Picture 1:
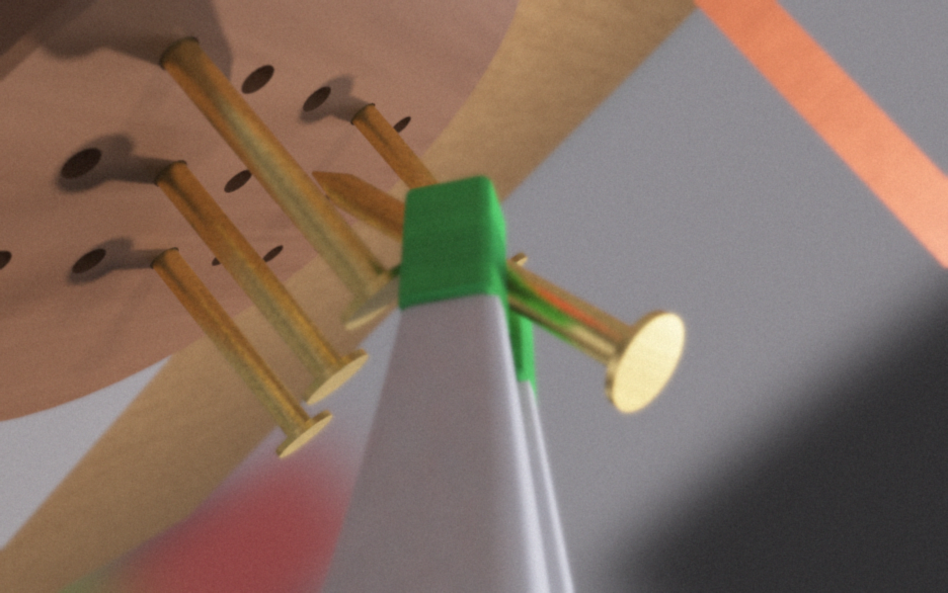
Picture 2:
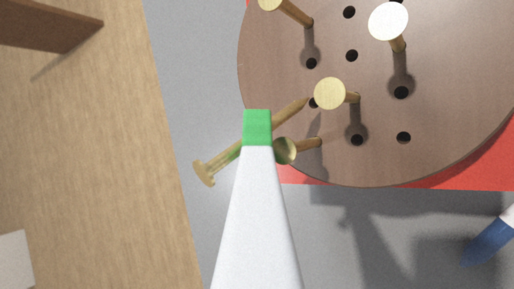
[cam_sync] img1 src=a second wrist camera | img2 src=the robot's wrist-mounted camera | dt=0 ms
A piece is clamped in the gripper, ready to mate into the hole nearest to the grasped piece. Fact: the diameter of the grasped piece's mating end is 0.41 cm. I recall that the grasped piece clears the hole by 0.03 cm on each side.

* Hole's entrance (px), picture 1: [257, 79]
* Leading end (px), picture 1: [313, 173]
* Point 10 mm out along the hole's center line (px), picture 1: [311, 143]
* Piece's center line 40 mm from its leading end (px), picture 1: [571, 319]
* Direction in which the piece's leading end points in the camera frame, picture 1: [-0.68, -0.40, 0.62]
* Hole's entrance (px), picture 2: [314, 102]
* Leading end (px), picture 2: [309, 97]
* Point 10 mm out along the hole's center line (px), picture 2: [304, 102]
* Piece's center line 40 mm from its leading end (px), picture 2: [225, 157]
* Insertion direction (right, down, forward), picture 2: [0.51, -0.10, 0.86]
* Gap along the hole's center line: 12.2 mm
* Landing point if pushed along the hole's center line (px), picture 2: [319, 98]
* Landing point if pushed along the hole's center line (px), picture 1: [249, 96]

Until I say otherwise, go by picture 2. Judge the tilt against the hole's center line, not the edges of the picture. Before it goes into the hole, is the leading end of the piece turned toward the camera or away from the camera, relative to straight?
toward

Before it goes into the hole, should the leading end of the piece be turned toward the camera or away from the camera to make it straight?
away

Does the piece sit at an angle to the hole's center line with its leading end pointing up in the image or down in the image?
Up

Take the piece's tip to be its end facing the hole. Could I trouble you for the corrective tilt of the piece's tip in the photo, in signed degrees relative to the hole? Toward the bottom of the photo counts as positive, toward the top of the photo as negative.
+30°

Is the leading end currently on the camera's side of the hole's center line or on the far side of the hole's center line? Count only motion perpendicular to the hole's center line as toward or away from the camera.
Camera's side

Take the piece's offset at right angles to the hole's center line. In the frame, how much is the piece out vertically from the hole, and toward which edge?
1.8 mm, toward the top edge

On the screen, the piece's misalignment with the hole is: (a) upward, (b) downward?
(a) upward

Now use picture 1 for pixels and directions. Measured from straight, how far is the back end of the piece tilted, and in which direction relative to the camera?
32°, toward the camera

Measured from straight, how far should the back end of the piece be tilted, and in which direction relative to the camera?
32°, away from the camera
